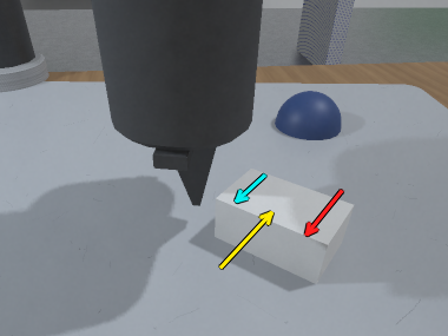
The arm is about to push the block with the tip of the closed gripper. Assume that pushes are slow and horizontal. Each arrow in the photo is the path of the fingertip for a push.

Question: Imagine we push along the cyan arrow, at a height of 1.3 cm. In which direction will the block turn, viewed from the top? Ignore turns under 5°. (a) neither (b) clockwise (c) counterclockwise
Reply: c
